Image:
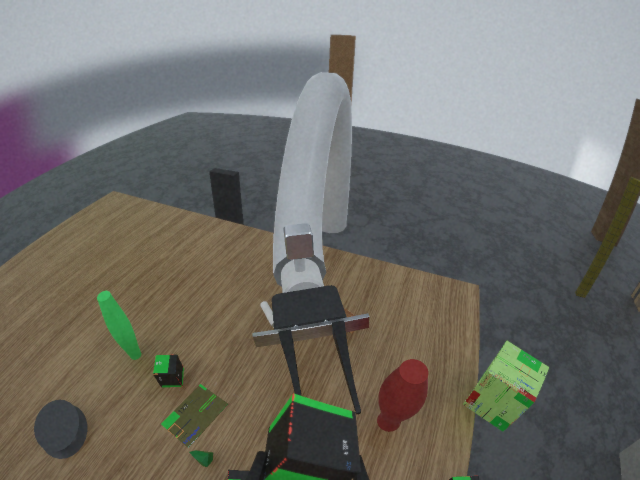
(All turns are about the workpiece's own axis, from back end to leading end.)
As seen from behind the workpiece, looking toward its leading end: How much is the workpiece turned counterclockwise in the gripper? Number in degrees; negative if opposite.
-24

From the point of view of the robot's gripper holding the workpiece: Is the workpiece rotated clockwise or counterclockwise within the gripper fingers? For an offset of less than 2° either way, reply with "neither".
clockwise

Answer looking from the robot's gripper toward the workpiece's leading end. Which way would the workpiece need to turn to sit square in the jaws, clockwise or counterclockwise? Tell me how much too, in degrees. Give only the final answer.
24° counterclockwise
